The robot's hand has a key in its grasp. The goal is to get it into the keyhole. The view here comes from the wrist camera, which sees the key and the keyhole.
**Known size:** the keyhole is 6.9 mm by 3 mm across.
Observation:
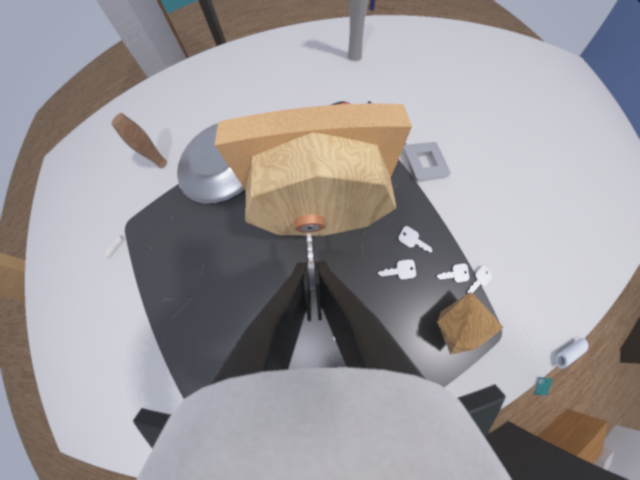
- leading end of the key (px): (309, 234)
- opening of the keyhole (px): (309, 228)
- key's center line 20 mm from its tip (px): (311, 263)
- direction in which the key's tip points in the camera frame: [-0.08, -0.96, 0.26]
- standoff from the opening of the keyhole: 4.7 mm
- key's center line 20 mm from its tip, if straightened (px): (311, 263)
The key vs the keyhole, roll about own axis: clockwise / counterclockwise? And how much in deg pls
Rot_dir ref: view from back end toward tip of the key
Can't tell exactly from this view: probably between 20° clockwise and 29° counterclockwise. I'd look again from closer, or from another side.
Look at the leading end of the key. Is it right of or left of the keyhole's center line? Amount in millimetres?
0.9 mm left
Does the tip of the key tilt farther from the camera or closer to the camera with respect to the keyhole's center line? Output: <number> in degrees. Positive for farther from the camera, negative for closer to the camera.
1
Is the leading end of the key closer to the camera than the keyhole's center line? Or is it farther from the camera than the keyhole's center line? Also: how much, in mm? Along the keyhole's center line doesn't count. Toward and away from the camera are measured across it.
2.0 mm closer
